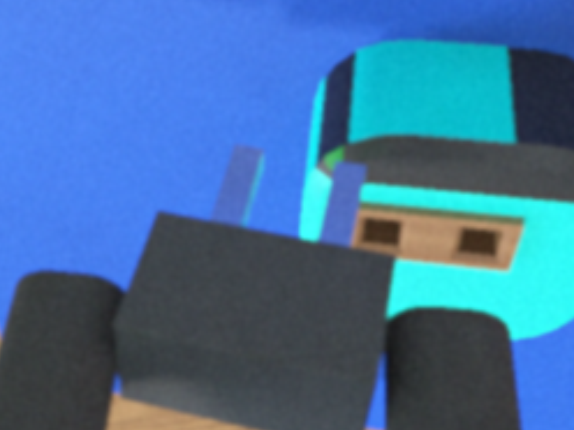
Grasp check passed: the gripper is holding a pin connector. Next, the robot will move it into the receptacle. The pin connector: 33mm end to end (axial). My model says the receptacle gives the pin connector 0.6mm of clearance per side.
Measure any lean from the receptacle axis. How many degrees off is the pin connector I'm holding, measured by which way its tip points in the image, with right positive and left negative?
5°
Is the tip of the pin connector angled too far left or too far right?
Too far right
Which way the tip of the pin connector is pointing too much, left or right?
It points too much to the right.
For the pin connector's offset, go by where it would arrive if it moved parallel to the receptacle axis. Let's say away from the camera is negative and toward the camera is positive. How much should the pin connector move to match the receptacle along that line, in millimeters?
-14.2 mm
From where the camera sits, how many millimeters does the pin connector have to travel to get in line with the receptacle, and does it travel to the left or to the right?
16.3 mm, to the right
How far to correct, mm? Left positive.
-16.3 mm
